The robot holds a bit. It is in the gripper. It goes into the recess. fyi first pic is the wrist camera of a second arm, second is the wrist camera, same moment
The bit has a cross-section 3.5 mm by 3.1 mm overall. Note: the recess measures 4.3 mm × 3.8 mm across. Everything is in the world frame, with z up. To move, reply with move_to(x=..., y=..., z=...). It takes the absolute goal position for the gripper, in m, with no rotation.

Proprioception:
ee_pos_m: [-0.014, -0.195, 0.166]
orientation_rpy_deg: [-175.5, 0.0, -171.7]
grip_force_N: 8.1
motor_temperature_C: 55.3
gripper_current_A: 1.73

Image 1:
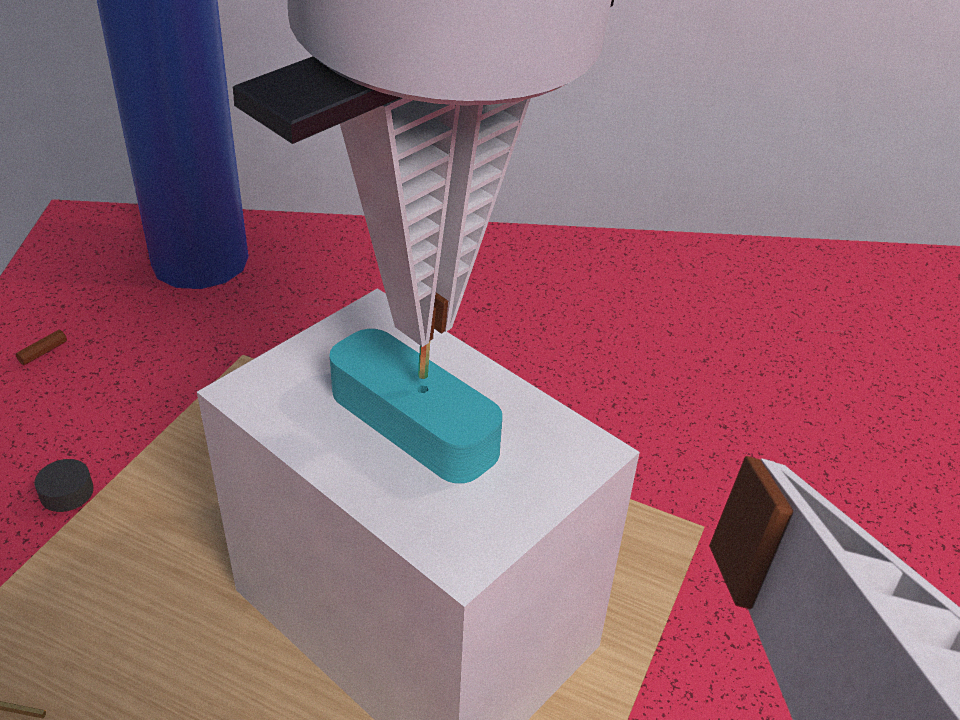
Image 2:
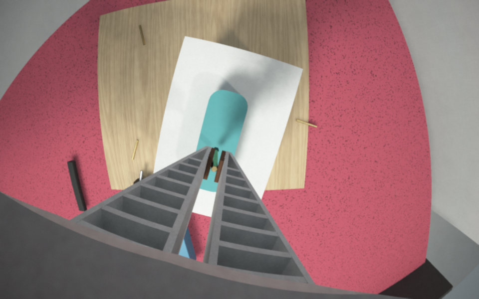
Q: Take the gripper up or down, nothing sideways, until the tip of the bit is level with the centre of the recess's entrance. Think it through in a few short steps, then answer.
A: Now at [-0.014, -0.195, 0.166]
Move by [0.000, 0.000, -0.006]
x: -0.014 + 0.000 = -0.014
y: -0.195 + 0.000 = -0.195
z: 0.166 - 0.006 = 0.160
Answer: move_to(x=-0.014, y=-0.195, z=0.160)
